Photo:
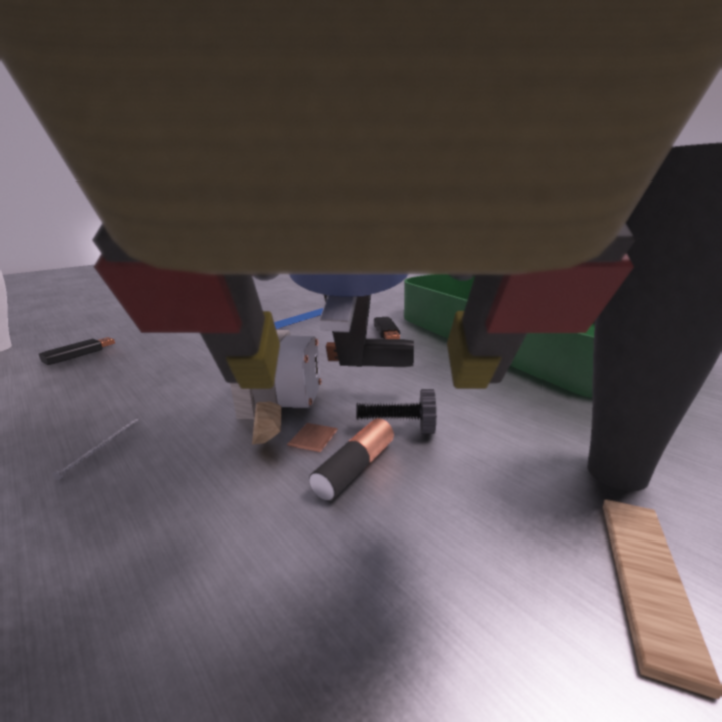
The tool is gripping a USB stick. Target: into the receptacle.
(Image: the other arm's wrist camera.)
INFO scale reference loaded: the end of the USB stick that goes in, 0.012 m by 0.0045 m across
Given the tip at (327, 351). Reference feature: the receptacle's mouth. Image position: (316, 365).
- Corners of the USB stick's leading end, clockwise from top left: (326, 341), (329, 356), (327, 361), (325, 346)
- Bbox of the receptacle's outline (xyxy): [314, 354, 317, 376]
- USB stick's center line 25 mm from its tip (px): (367, 352)
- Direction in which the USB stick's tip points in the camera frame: [-0.99, -0.03, 0.14]
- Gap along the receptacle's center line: 0.008 m
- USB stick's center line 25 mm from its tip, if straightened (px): (367, 352)
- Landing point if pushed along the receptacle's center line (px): (314, 351)
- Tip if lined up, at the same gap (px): (328, 365)

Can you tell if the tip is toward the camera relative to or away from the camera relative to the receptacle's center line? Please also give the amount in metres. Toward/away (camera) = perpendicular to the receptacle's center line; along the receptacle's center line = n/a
Can't tell exactly from this view: somewhere between 0.013 m toward and 0.000 m. A closer look or another angle would help.

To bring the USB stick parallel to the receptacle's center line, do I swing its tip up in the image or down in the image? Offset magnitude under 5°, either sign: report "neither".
neither

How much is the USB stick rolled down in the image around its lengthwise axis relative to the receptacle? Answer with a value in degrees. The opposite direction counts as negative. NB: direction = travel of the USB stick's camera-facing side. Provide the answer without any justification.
17

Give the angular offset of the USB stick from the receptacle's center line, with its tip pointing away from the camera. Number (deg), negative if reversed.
2
